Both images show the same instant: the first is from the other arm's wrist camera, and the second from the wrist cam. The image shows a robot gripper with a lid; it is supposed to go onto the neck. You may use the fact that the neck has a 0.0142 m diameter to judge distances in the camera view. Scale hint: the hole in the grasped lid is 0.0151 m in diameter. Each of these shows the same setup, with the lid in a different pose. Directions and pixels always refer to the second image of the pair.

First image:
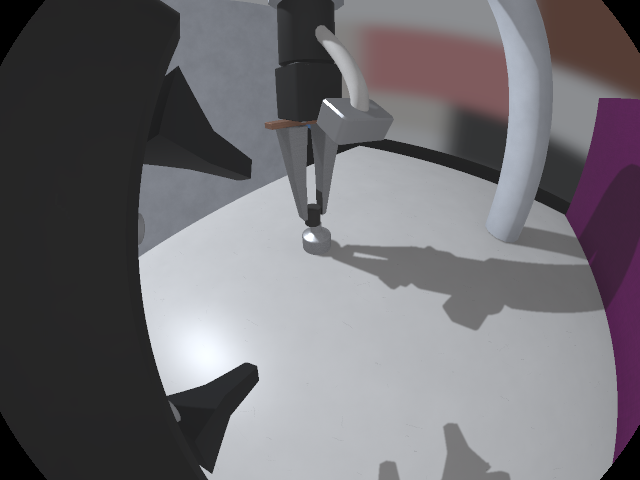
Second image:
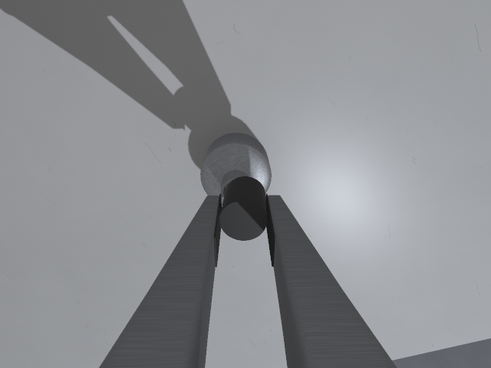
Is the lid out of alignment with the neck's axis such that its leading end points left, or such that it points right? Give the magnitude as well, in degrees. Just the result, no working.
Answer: 3.1° right
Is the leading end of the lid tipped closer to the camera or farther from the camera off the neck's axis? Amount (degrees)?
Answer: 1.0° closer
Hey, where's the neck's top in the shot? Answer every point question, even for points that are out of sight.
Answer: (235, 192)
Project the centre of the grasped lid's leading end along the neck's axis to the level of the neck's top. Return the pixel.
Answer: (245, 193)
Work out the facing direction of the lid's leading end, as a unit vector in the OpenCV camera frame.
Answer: [0.04, -0.45, 0.89]

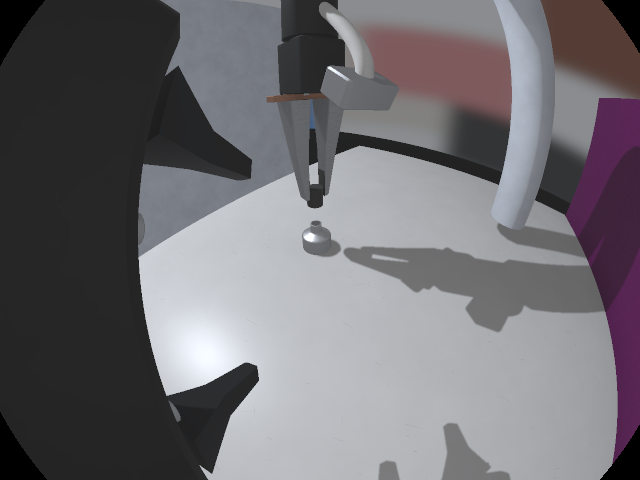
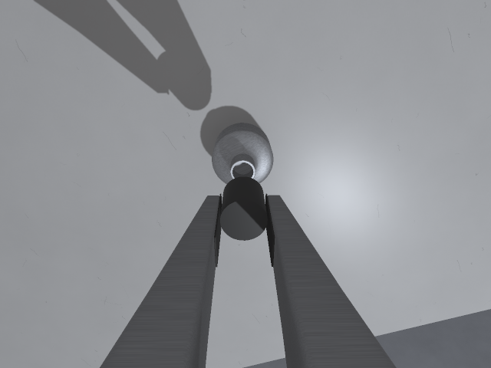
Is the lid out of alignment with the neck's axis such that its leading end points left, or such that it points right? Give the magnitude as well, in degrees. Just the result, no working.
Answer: 0.0°
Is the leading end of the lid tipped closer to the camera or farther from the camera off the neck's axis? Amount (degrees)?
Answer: 0.0°
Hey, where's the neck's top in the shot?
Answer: (242, 172)
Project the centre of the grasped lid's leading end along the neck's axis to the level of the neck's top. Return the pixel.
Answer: (242, 172)
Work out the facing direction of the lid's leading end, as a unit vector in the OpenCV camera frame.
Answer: [-0.02, -0.43, 0.90]

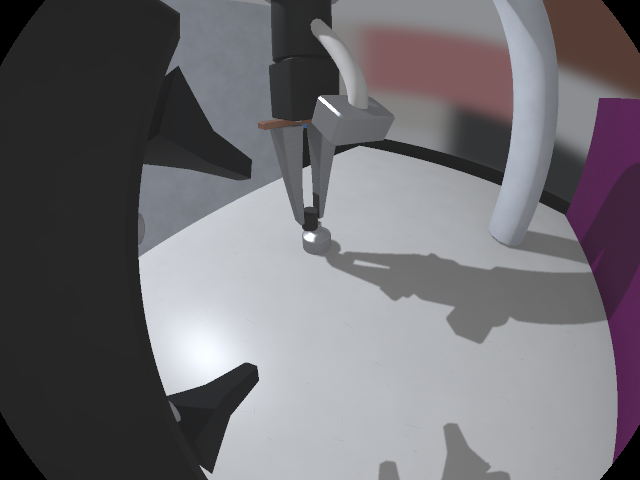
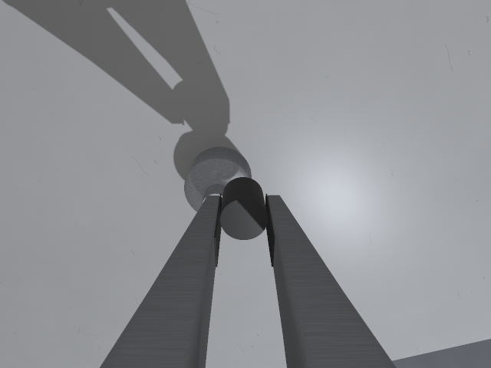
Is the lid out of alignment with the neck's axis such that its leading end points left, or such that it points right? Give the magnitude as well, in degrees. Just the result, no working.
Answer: 0.7° left
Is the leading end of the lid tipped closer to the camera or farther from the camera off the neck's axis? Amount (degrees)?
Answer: 2.2° farther
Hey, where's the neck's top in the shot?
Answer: (215, 206)
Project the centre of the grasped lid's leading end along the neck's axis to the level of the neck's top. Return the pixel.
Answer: (242, 191)
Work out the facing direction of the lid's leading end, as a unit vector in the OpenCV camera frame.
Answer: [-0.03, -0.40, 0.92]

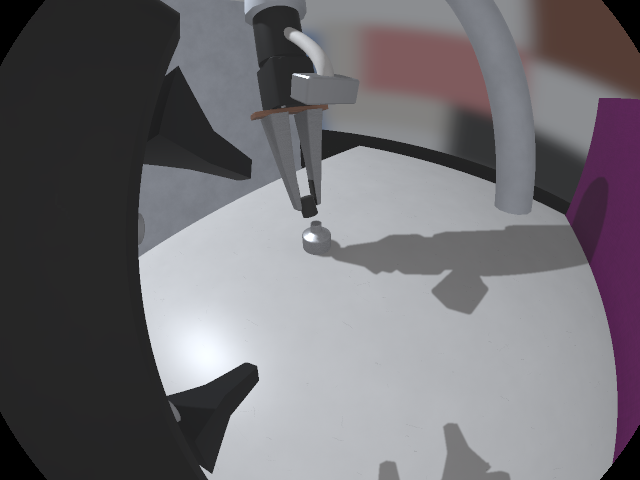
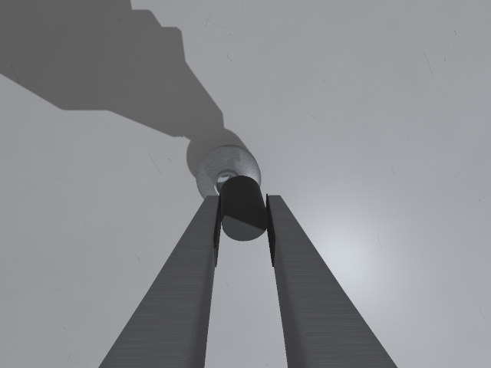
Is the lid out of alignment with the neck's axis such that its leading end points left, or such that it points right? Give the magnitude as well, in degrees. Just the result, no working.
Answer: 5.5° left
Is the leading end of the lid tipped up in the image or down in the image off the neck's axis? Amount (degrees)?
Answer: 19.2° up
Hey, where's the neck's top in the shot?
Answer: (227, 185)
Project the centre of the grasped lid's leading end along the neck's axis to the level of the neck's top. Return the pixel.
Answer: (240, 186)
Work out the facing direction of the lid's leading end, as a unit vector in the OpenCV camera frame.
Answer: [-0.11, -0.51, 0.85]
